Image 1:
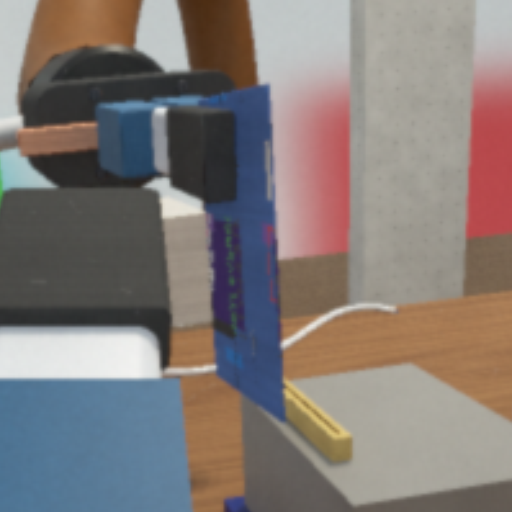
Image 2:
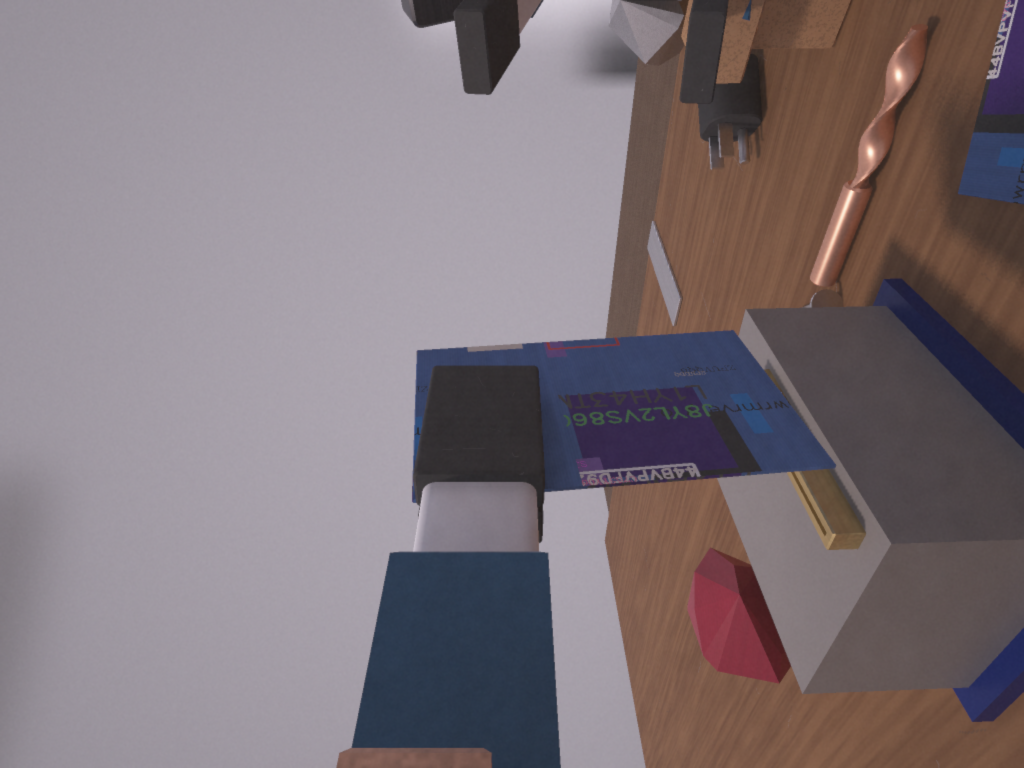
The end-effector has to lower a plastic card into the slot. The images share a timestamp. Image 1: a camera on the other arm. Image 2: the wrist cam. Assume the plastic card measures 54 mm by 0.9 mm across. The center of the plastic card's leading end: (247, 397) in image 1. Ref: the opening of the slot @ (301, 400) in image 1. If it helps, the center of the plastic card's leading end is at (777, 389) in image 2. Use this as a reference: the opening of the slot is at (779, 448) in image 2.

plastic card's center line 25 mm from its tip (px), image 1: (242, 314)
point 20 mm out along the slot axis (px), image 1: (300, 337)
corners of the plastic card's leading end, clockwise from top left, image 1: (217, 376), (220, 376), (283, 421), (280, 422)
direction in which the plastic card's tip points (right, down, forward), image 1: [0.09, 0.96, 0.25]
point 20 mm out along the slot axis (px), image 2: (701, 450)
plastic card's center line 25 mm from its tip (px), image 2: (675, 396)
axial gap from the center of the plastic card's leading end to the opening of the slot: 4 mm
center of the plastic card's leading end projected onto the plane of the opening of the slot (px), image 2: (796, 388)
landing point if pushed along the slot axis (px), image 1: (247, 411)
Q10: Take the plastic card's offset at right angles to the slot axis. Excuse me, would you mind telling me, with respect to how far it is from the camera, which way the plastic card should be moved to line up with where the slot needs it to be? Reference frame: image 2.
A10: Farther from the camera
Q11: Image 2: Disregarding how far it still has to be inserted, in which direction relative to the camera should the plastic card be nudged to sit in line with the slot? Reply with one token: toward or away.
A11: away
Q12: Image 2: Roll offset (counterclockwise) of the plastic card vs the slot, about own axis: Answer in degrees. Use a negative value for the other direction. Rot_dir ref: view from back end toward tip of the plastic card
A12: 2.9
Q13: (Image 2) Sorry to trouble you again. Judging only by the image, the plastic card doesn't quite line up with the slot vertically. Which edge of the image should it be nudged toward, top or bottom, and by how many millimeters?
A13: Bottom, 14 mm
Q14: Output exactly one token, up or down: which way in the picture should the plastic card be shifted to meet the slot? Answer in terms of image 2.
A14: down
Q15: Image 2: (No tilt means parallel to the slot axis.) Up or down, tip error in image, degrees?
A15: Up 2.7°
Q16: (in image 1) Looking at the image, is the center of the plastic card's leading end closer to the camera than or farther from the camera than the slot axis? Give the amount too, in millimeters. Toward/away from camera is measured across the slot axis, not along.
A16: 8 mm closer
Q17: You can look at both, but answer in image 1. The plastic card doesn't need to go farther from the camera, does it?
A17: Yes, it does.
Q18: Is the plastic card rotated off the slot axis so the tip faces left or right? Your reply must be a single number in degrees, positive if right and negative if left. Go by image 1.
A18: 1.1
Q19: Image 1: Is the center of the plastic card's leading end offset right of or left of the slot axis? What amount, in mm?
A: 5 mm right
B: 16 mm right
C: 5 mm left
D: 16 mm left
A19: D
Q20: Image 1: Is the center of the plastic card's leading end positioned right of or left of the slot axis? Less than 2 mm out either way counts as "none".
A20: left
